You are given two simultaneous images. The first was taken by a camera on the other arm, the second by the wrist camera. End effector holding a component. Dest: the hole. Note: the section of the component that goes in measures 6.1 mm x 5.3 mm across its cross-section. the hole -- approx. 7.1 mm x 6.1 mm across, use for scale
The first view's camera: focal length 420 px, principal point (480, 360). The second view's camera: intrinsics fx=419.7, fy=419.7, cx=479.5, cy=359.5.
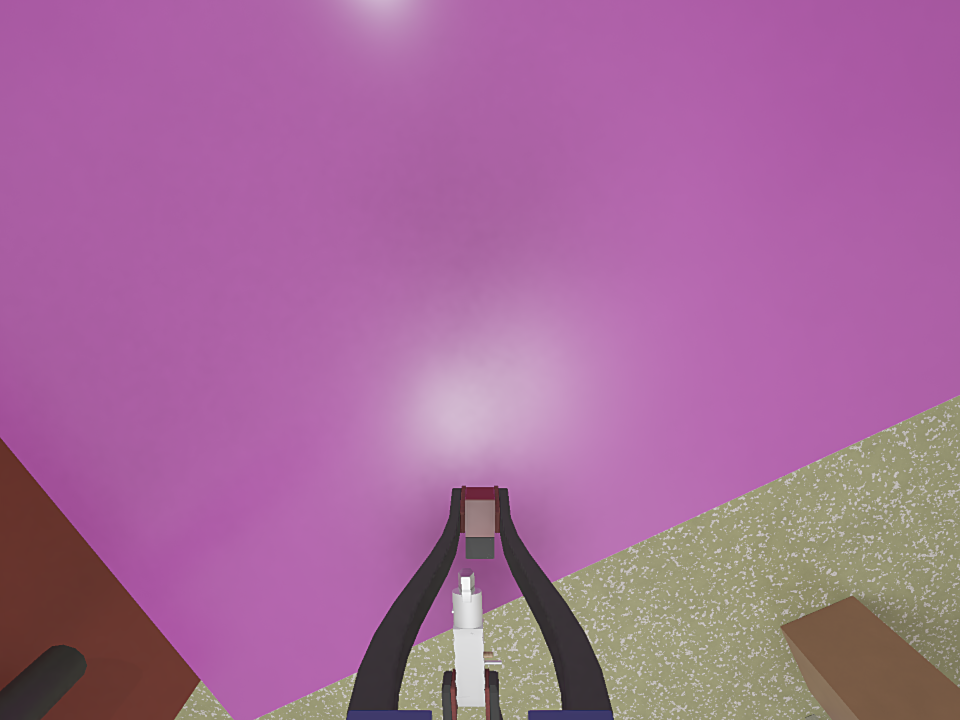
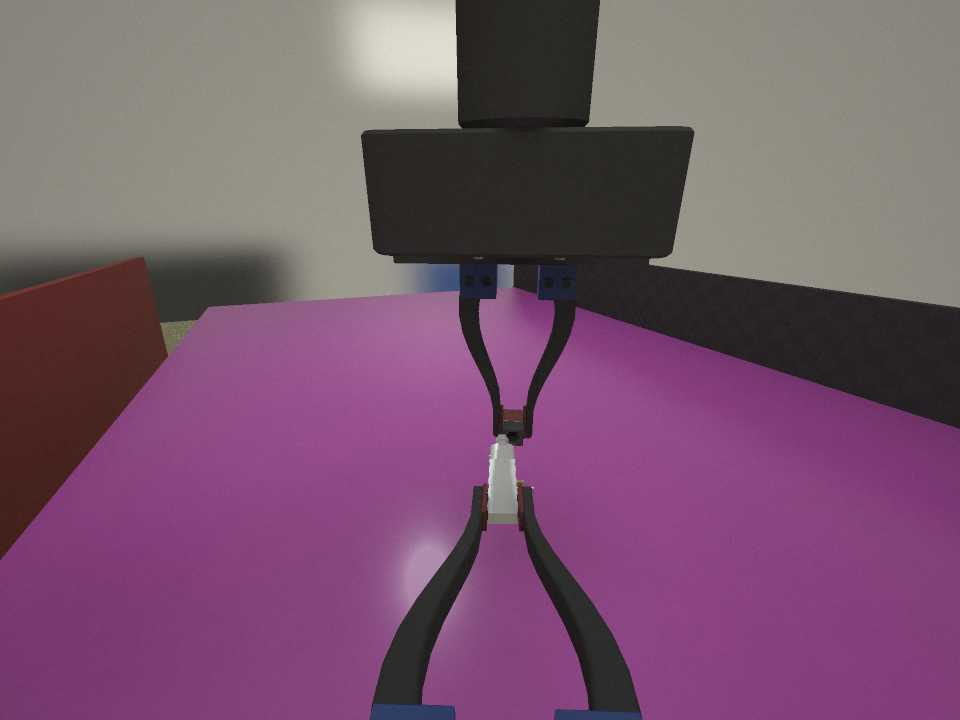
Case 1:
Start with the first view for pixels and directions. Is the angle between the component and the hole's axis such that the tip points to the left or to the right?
Left
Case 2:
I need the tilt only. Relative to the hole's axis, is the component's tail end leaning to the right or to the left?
Right
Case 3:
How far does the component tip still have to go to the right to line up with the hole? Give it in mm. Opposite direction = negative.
5.3
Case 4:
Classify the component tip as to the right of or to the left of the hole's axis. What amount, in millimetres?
5.3 mm left
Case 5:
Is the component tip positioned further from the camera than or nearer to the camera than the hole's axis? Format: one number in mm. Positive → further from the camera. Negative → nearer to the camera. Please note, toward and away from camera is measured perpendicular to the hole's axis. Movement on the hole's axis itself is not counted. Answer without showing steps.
-2.7
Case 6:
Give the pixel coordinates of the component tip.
(465, 572)
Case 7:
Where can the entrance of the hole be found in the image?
(480, 551)
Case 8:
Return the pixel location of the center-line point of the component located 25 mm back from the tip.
(468, 629)
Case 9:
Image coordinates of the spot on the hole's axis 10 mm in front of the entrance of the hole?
(480, 574)
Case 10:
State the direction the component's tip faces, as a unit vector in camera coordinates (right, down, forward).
[-0.03, -0.98, -0.20]
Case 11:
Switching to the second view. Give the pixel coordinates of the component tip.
(502, 438)
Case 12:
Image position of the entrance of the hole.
(512, 437)
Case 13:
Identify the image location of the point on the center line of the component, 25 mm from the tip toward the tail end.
(502, 466)
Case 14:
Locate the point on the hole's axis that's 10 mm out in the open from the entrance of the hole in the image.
(512, 447)
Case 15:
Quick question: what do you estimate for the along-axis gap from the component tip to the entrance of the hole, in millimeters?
7.0
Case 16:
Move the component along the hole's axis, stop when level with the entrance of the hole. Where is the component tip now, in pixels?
(502, 432)
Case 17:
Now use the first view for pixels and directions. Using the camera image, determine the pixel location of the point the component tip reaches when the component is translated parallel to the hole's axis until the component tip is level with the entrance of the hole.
(465, 555)
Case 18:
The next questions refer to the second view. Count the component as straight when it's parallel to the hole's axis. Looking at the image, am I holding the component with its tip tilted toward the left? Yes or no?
Yes
